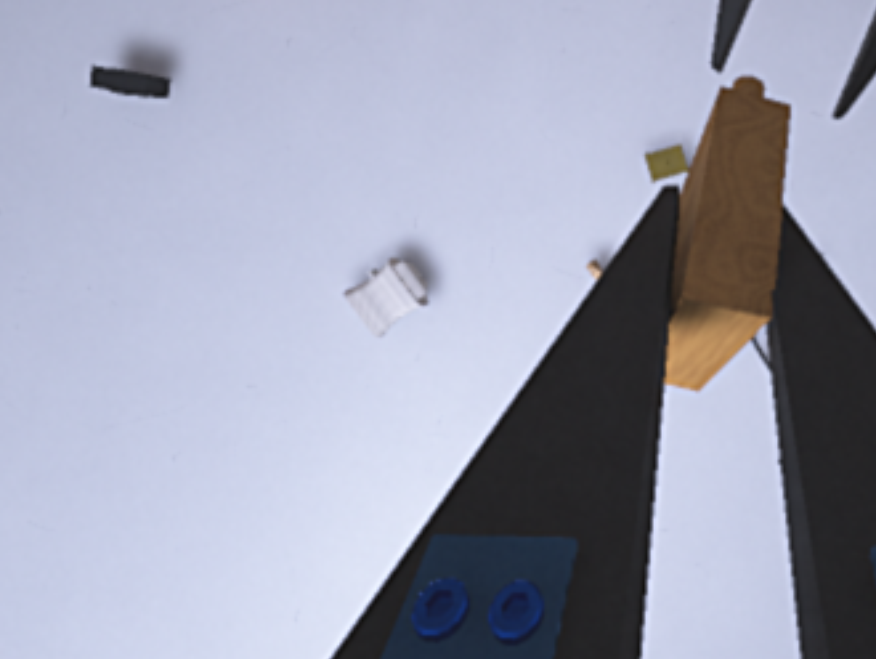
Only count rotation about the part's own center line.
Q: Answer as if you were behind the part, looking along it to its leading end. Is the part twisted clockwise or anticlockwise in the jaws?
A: Clockwise
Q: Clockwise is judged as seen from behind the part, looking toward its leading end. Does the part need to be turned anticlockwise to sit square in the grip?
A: Yes
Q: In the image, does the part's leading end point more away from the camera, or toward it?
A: Away
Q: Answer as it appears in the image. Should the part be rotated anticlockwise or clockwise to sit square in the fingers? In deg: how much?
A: Anticlockwise, 14 degrees
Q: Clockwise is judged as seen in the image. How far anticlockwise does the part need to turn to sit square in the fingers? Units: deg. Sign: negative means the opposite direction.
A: 14
